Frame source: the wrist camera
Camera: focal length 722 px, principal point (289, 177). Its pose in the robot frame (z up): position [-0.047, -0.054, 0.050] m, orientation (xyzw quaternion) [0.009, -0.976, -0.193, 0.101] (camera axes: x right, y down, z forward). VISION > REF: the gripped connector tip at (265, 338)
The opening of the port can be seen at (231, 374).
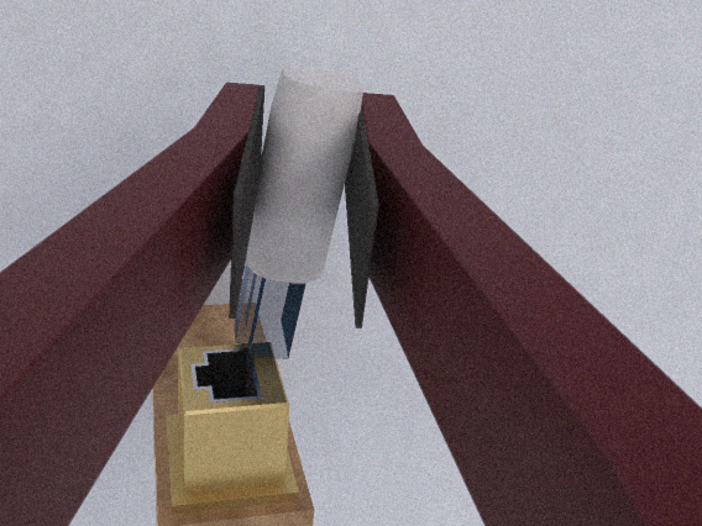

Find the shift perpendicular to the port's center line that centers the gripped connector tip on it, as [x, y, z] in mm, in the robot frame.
[7.0, 0.0, 8.3]

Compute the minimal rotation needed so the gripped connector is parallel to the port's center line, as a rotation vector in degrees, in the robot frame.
[1, 0, 8]

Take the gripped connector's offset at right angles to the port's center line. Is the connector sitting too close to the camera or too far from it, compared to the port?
Too far

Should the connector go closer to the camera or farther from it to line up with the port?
Closer

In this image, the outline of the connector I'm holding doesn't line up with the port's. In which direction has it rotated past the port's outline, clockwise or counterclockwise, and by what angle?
Clockwise, 4°.

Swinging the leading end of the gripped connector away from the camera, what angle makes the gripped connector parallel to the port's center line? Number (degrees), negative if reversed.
1

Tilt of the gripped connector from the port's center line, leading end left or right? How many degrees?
left, 8 degrees

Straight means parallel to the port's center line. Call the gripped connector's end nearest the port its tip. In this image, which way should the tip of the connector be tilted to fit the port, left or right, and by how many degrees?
Right, 8 degrees

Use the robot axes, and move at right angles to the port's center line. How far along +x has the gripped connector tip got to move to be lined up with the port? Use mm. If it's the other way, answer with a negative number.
7

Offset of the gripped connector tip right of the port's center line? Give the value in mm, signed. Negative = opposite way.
5

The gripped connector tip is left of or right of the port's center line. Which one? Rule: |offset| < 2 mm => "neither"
right

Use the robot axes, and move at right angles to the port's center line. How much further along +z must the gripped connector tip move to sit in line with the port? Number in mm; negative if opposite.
8

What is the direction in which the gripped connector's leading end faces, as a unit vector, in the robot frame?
[0.14, 0.99, -0.01]
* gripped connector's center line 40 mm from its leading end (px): (312, 121)
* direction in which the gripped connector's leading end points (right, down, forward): [-0.19, 0.91, 0.35]

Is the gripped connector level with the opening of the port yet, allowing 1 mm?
yes
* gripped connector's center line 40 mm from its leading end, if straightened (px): (277, 118)
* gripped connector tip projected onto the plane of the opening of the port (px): (265, 341)
